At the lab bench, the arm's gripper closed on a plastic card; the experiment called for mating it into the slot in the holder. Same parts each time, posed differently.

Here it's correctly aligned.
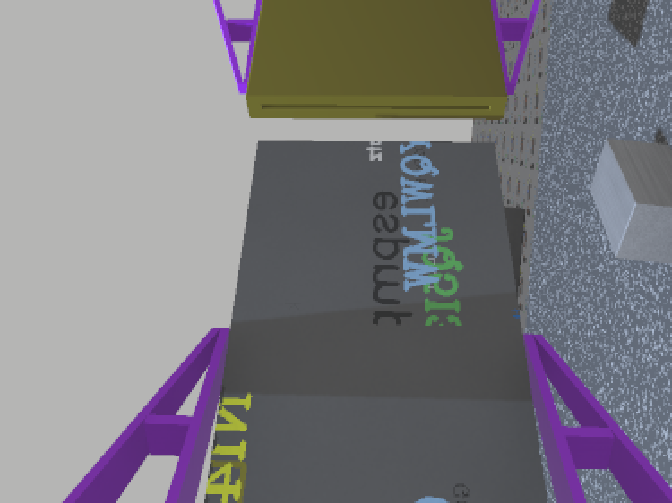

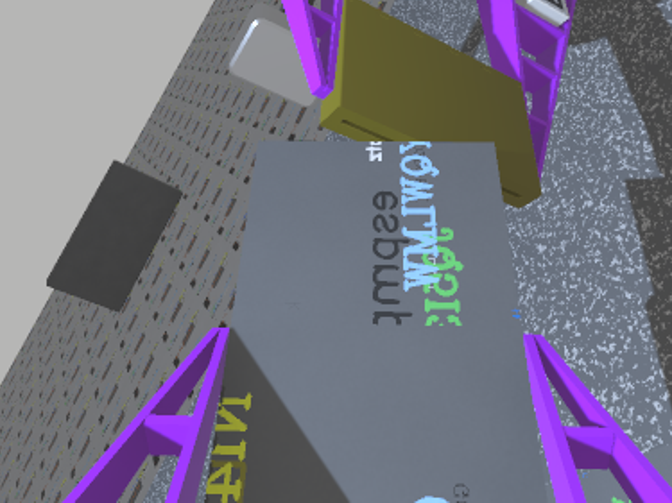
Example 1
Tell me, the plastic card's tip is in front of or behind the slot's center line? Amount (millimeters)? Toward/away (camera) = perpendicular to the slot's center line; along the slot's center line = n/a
in front, 10.7 mm

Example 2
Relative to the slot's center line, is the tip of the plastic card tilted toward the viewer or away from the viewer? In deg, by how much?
away, 1°
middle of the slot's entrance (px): (437, 162)
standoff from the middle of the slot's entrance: 1.5 mm

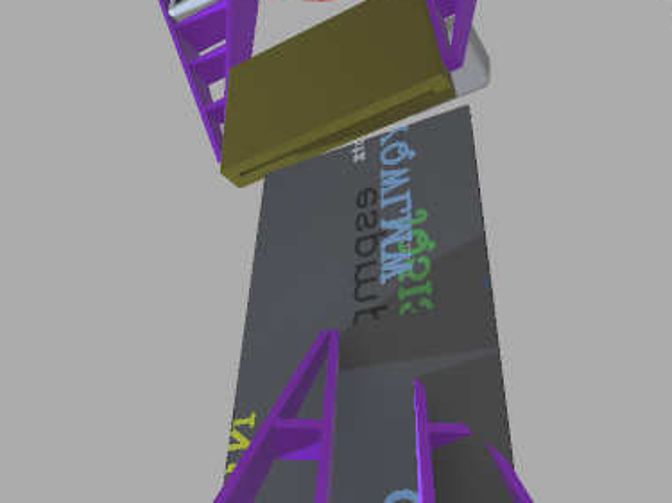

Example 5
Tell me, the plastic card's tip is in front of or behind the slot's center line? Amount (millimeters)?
in front, 4.1 mm

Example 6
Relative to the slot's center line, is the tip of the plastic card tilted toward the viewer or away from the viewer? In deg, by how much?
toward, 3°
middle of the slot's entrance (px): (332, 135)
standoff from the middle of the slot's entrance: 6.0 mm

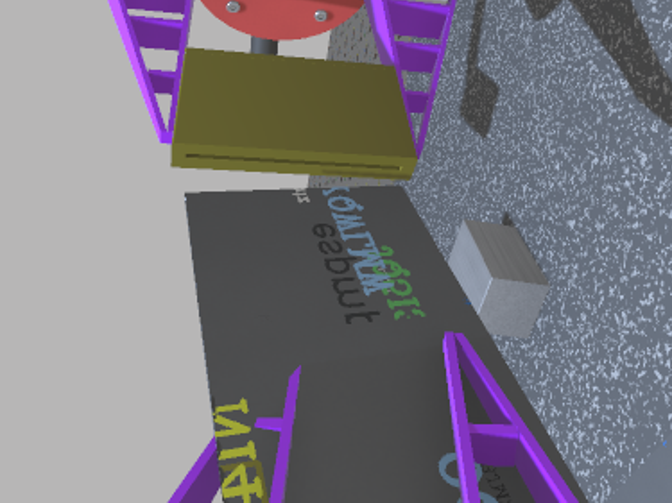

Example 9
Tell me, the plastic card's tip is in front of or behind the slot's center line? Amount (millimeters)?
0.0 mm

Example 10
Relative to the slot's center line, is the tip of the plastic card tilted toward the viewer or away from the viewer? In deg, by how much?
away, 11°
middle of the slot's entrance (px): (296, 162)
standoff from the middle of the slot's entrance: 8.8 mm

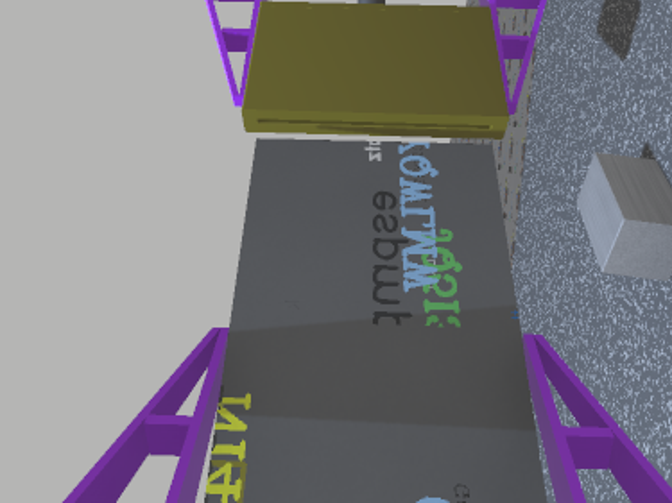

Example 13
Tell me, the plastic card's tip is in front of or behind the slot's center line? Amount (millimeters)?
0.0 mm

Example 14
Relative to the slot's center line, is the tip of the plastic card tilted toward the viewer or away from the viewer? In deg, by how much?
0°
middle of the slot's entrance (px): (374, 124)
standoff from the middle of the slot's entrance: 5.0 mm
